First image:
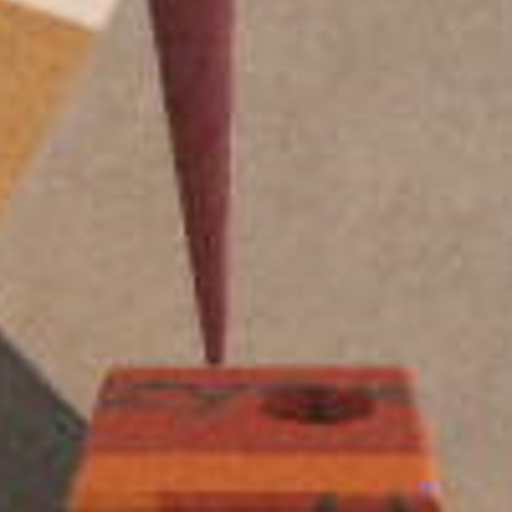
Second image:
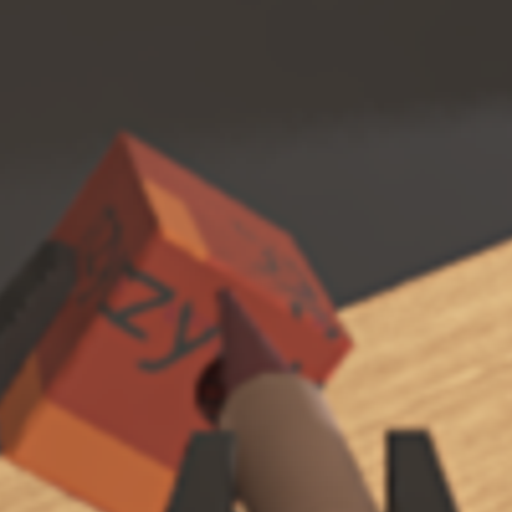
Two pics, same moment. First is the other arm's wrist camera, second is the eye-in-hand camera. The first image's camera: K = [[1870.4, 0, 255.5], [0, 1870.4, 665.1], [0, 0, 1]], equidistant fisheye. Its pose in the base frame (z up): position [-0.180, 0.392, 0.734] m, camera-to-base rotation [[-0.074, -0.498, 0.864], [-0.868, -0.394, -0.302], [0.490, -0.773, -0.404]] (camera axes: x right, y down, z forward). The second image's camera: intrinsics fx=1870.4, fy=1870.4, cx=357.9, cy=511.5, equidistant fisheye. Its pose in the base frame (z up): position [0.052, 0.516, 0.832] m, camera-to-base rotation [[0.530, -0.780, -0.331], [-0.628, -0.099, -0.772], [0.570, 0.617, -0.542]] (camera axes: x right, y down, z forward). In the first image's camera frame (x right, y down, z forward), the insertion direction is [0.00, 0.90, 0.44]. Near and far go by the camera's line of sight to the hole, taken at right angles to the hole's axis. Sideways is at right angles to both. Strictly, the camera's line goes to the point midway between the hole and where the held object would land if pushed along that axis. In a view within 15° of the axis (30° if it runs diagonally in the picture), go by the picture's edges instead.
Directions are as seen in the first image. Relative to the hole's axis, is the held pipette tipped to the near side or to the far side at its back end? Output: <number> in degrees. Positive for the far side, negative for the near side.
1
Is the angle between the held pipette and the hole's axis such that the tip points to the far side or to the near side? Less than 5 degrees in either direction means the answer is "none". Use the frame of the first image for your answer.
none
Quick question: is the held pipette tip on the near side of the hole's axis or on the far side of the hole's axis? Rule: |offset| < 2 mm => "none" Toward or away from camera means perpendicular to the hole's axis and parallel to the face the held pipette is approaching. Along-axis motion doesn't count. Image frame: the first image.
Far side
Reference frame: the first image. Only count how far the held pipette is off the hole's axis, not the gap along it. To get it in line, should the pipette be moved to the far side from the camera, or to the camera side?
To the camera side, 10 mm.
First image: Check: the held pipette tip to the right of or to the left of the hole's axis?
Left
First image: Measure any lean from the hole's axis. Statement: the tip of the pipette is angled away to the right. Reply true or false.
true
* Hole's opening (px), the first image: (315, 404)
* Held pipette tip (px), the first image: (216, 362)
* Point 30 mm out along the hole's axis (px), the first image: (319, 80)
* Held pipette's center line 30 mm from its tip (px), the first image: (194, 54)
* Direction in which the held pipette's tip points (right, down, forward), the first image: [0.06, 0.90, 0.43]
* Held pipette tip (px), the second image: (223, 294)
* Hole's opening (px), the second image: (237, 392)
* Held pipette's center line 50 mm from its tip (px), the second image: (283, 446)
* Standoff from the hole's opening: 1 mm
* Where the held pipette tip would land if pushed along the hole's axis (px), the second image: (222, 291)
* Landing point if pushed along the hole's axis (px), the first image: (216, 372)
